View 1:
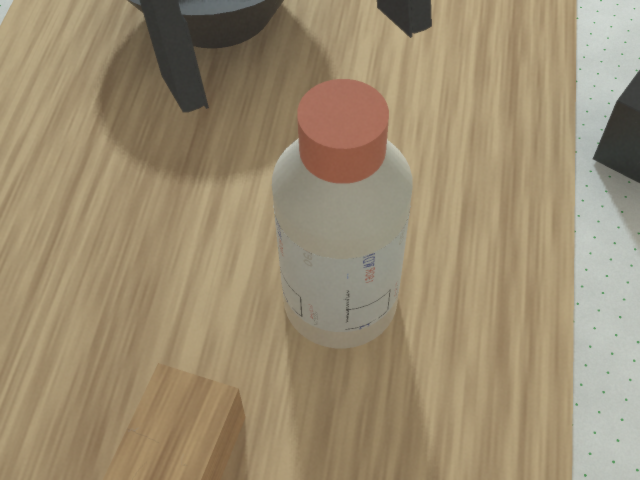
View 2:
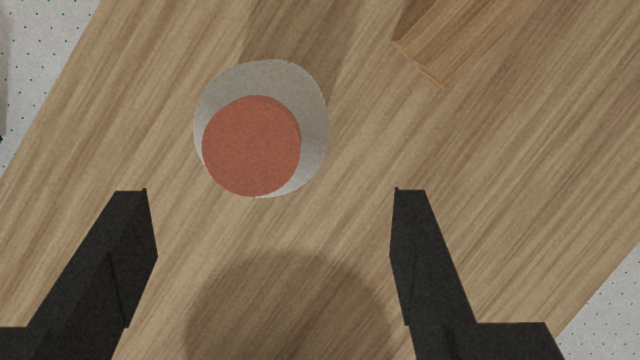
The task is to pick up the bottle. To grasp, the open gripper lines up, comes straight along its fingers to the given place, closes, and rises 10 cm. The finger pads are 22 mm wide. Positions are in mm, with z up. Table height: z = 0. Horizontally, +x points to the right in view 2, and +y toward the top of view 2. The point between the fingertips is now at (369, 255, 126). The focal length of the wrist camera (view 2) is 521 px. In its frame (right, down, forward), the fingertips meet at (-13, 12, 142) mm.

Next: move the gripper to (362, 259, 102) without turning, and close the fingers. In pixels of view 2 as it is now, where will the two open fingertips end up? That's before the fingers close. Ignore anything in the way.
(150, 186) and (357, 185)

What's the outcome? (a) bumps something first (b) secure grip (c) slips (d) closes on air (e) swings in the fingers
b
